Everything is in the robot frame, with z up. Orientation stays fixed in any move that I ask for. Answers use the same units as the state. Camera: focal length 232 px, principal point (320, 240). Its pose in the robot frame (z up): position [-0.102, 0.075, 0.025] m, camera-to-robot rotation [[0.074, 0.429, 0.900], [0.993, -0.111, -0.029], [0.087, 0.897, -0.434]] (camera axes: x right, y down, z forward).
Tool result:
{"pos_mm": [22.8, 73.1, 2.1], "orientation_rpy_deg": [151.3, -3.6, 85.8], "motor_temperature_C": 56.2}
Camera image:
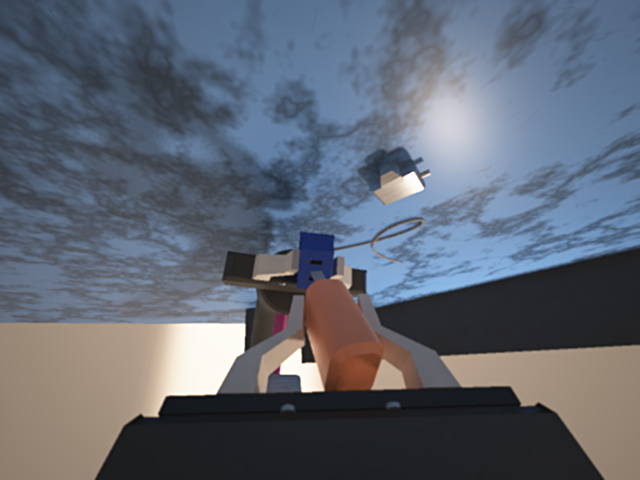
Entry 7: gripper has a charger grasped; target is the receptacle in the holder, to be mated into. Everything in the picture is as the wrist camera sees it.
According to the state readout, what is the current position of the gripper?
[22.8, 73.1, 2.1]
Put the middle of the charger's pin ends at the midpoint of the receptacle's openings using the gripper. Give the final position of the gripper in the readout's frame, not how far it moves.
[30.5, 73.0, -6.8]
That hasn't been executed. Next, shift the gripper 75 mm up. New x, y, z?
[22.8, 73.1, 77.1]
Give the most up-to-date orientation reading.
[151.3, -3.6, 85.8]
